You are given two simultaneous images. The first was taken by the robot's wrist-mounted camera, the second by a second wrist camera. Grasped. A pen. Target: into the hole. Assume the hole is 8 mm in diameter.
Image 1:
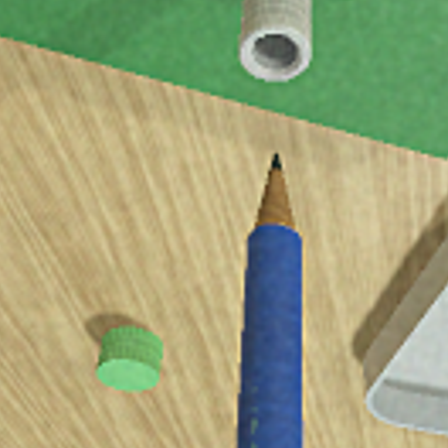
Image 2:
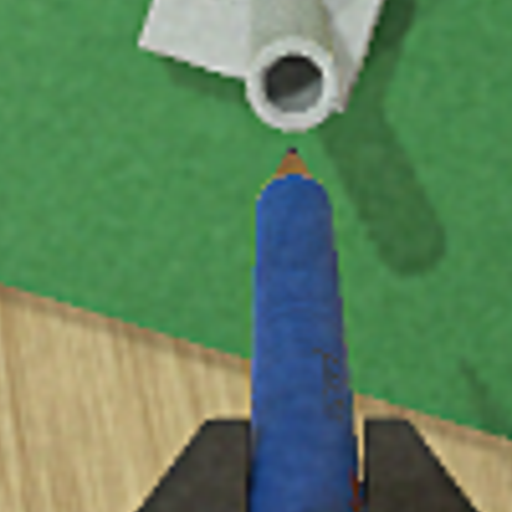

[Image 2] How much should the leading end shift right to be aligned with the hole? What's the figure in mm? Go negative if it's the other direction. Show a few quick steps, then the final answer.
Leading end at (291, 149), hole at (294, 85)
Gap along the axis ≈ 23.4 mm
Pushed straight in, it lands at (286, 88)
Its miss has a component of 8.2 px left
Scale that way ≈ 7.69 px/mm
Offset = 8.2 / 7.69 = 1.1 mm
Answer: 1.1
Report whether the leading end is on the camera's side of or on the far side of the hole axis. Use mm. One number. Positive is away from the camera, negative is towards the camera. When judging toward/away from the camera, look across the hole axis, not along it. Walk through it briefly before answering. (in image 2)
Image 2: leading end at (291, 149), hole at (294, 85)
Image 1: leading end at (276, 154), hole at (274, 55)
Let g be the gap along the axis, d the offset away from image 2's camera, and s the offset to the right in image 2
s ≈ -1.1 mm
In image 2 it looks 6.9 mm out along the axis: 0.29 g + 0.96 d + 0.01 s = 6.9
In image 1 it looks 14.8 mm out along the axis: 0.64 g - 0.76 d + 0.1 s = 14.8
Solving: g = 23.4 mm, d = 0.1 mm
Answer: 0.1
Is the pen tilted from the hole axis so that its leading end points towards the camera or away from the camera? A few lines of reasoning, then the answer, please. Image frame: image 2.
If it were straight, the pen would be seen about 19° from end-on
It's seen about 21° from end-on
Its tail end leans 21 - 19 = 2° away from the camera, so its leading end points towards the camera
Answer: Towards
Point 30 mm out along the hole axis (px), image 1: (267, 189)
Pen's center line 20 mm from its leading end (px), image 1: (273, 261)
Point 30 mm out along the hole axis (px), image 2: (303, 166)
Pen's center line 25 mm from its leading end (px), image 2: (295, 247)
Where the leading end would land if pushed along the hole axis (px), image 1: (280, 53)
